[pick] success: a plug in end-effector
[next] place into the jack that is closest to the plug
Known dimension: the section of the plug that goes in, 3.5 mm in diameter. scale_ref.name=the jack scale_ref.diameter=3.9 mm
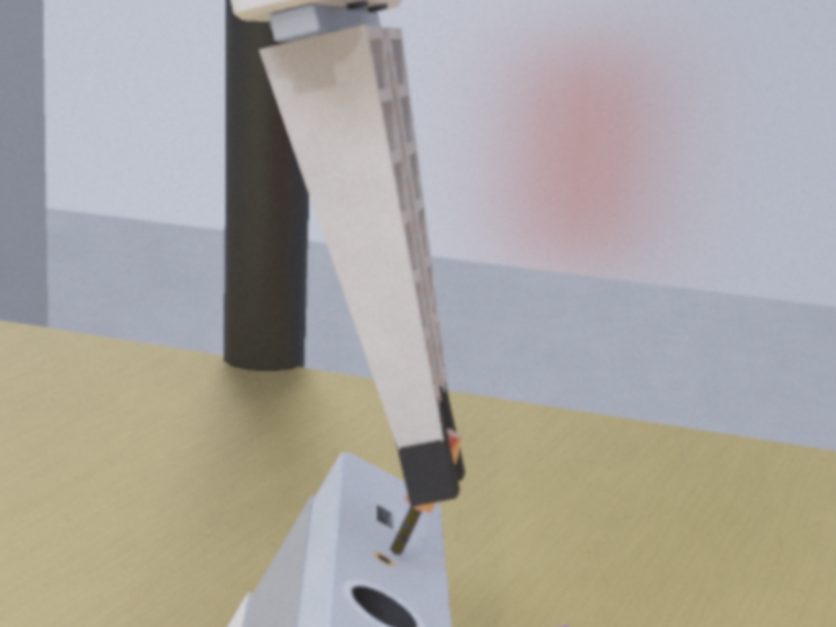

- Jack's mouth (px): (384, 559)
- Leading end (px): (395, 552)
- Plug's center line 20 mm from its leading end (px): (428, 483)
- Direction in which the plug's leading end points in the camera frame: [-0.41, 0.88, 0.23]
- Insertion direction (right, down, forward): [-0.50, 0.84, 0.24]
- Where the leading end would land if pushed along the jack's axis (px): (390, 559)
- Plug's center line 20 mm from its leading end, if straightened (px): (435, 487)
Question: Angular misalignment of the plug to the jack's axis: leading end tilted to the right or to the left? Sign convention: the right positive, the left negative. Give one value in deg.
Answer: 5
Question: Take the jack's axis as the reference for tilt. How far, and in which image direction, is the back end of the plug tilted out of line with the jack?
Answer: 5° to the left
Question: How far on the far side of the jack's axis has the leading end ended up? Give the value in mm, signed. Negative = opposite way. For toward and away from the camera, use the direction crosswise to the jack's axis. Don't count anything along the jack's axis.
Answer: 2.2
